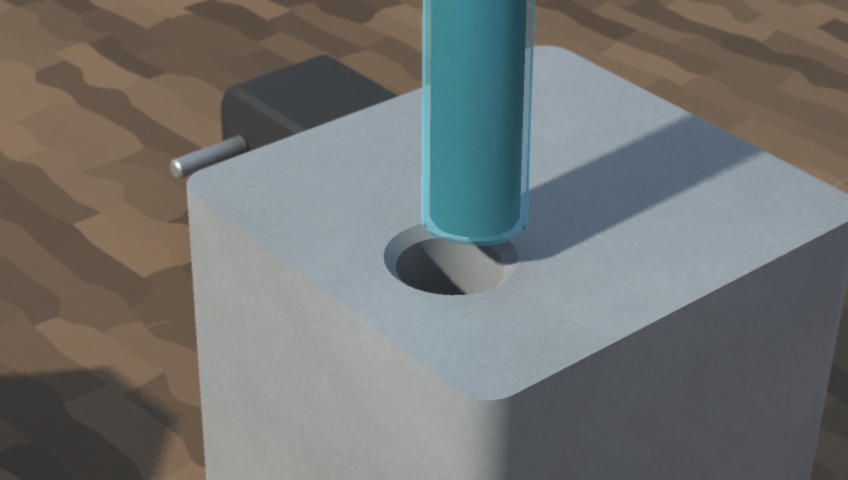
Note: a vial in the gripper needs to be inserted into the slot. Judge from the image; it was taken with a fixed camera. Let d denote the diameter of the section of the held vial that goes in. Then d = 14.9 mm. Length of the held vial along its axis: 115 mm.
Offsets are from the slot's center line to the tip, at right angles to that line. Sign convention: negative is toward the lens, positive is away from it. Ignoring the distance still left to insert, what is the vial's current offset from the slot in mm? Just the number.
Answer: 1.5
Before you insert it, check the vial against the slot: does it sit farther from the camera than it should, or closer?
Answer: Farther
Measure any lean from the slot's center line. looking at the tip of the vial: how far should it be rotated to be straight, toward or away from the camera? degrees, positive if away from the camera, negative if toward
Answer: +9°
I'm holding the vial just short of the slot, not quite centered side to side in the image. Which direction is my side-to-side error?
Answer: Rightward.
